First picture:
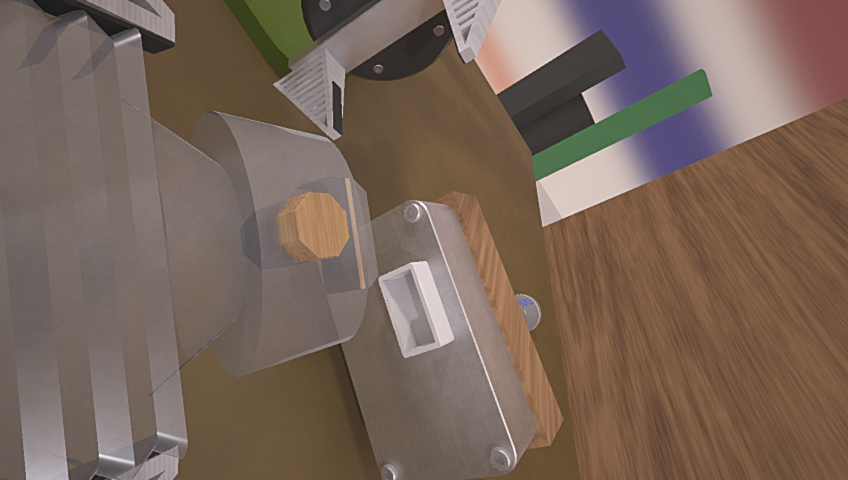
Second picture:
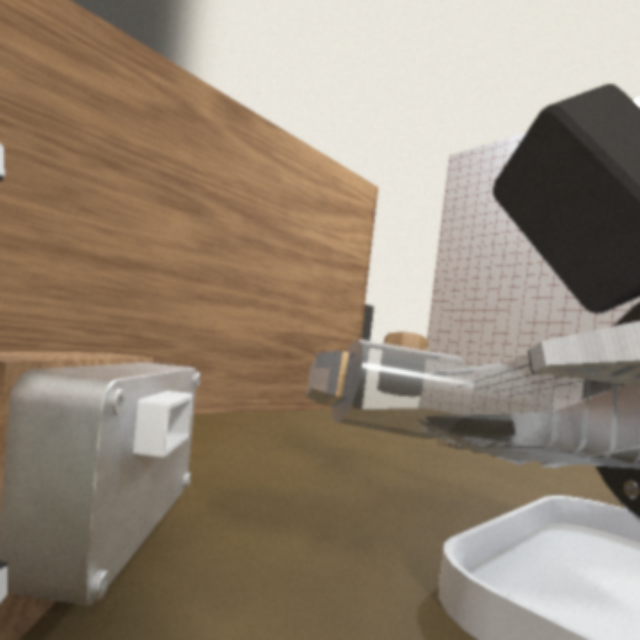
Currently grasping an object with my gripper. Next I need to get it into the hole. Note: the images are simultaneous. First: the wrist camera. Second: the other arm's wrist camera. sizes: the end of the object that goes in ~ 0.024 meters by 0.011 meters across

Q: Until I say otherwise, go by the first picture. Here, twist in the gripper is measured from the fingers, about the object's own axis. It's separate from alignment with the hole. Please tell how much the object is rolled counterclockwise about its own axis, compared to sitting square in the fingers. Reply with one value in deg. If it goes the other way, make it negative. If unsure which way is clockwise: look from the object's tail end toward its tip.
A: 9
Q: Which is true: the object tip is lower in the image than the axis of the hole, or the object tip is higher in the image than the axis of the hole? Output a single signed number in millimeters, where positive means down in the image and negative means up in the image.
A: -22.5
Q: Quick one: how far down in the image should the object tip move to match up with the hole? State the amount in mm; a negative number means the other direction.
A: 22.5
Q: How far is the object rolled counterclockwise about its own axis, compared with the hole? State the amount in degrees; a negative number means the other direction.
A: -13
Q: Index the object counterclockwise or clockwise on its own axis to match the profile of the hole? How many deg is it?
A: 13° counterclockwise
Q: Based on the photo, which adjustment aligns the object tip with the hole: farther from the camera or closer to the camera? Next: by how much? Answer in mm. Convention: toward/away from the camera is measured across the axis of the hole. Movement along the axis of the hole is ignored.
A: 16.4 mm farther
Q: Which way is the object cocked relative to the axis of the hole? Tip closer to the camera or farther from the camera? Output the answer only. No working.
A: Closer
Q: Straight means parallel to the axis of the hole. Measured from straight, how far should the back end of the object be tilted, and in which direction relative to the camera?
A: 4°, toward the camera
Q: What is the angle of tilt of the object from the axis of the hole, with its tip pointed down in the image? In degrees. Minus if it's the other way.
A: -1
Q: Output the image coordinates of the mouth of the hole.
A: [407, 310]
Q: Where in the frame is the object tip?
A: [358, 236]
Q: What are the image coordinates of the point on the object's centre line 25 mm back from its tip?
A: [263, 240]
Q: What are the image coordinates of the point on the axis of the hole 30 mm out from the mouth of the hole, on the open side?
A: [348, 328]
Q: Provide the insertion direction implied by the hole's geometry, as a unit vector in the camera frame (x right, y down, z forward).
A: [0.50, -0.01, 0.86]
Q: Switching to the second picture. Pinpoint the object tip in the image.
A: [310, 376]
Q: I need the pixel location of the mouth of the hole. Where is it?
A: [179, 422]
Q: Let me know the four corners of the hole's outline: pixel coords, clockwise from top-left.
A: [170, 409], [191, 399], [187, 433], [166, 450]
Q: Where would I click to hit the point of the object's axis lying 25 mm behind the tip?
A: [402, 393]
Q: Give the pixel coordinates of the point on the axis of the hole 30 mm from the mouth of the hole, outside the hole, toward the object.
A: [270, 433]
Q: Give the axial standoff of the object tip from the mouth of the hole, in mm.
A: 40.1
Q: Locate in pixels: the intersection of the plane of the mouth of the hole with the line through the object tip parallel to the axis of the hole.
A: [168, 361]
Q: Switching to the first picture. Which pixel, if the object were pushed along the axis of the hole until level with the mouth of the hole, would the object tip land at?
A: [439, 236]
